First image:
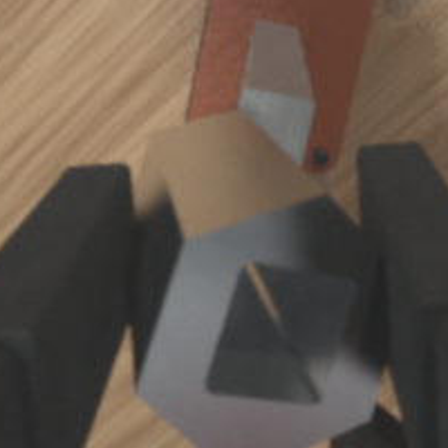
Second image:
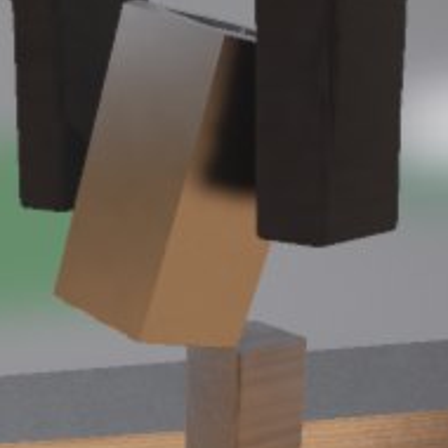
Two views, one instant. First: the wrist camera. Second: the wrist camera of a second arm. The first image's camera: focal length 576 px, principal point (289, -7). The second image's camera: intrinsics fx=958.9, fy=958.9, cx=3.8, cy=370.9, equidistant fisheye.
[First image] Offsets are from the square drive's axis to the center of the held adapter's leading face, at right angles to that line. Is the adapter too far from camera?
Yes
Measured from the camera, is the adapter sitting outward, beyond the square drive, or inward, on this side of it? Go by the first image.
Outward
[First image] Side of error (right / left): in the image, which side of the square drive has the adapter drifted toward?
Left
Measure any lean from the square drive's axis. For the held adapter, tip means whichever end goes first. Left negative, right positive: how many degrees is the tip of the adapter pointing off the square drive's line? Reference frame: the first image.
-16°
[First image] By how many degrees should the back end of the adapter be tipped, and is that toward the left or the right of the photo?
16°, toward the left.
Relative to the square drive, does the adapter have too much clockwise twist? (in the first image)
Yes.
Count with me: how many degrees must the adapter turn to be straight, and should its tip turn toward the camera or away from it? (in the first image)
8 degrees, toward the camera.
